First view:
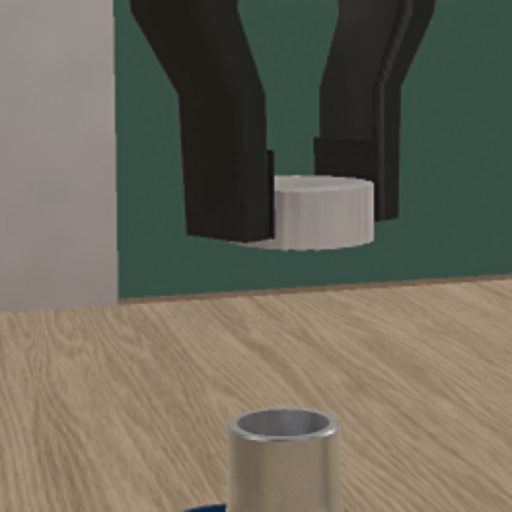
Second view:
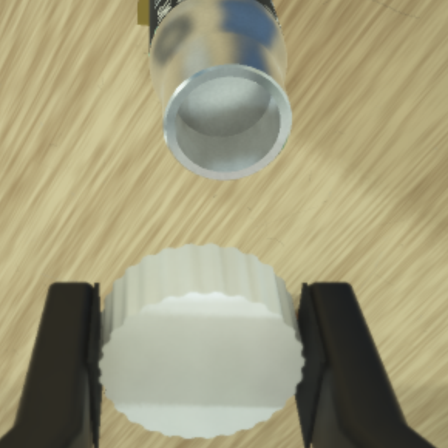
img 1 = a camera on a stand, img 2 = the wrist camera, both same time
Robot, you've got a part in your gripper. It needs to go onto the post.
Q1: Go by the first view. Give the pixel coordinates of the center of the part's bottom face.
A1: (298, 238)

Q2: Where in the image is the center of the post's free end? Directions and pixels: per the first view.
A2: (283, 422)

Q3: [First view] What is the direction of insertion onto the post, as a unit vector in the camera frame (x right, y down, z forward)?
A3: [0.02, 1.00, 0.00]

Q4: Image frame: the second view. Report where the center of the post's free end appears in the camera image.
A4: (227, 126)

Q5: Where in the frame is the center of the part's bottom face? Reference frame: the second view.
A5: (197, 320)

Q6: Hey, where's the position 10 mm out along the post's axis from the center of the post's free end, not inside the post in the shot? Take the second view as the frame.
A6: (231, 150)

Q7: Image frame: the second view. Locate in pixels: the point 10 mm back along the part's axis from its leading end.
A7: (200, 361)

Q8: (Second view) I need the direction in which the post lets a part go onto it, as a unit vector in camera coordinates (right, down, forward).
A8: [0.00, -0.62, 0.78]

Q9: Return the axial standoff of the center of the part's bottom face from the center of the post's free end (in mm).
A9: 45.0 mm

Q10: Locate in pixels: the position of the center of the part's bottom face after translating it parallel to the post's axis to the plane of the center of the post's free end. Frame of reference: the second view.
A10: (188, 183)

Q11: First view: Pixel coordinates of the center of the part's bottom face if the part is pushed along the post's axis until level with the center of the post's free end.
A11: (302, 441)

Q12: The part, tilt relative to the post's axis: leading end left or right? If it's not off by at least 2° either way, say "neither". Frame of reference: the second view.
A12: neither

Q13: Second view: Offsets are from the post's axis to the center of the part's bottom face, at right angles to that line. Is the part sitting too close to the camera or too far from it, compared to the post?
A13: Too far

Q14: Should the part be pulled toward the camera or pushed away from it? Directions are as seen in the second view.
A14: pulled

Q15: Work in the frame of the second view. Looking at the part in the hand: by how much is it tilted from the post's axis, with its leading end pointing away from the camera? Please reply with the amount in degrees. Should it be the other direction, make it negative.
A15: -0.8
